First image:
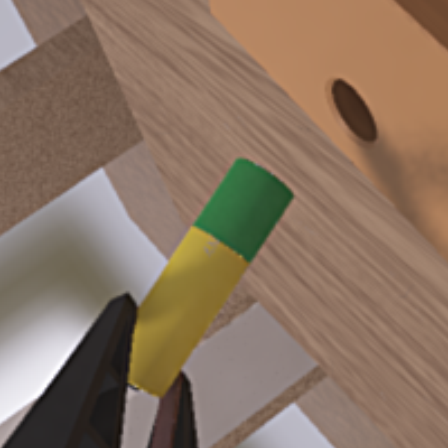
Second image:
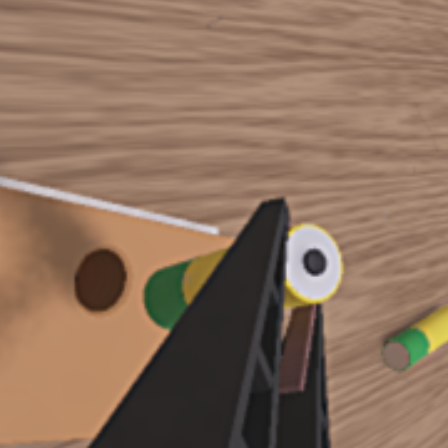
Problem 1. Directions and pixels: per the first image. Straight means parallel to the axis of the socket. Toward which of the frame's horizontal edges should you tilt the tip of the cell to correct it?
Toward the bottom edge
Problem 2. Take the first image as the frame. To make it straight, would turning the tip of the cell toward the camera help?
No
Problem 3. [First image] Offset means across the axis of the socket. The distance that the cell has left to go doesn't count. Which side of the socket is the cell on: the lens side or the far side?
the lens side
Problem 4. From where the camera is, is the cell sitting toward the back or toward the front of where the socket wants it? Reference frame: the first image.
front
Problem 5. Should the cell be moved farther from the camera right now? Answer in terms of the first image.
Yes
